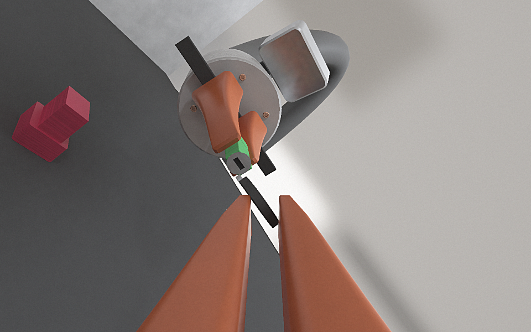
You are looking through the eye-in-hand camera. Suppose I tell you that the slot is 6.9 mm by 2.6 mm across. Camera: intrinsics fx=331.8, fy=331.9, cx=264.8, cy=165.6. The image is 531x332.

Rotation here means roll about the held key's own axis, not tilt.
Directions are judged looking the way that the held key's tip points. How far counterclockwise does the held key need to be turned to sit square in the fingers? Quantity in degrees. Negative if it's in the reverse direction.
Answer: -33
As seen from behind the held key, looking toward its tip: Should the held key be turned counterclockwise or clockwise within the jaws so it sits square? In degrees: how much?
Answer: clockwise, 33°
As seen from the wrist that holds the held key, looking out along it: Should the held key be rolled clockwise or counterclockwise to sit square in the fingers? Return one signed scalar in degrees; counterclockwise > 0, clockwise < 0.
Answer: -33
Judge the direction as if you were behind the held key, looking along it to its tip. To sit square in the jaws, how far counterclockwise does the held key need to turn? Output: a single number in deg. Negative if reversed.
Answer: -33
